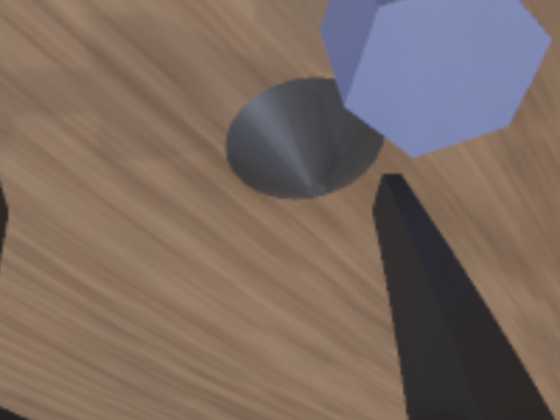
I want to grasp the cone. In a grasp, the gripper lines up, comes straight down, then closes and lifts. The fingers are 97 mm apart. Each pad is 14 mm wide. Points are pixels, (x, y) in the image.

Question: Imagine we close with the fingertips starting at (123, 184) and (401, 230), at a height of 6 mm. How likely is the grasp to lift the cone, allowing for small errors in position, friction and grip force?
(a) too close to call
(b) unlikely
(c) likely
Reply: b
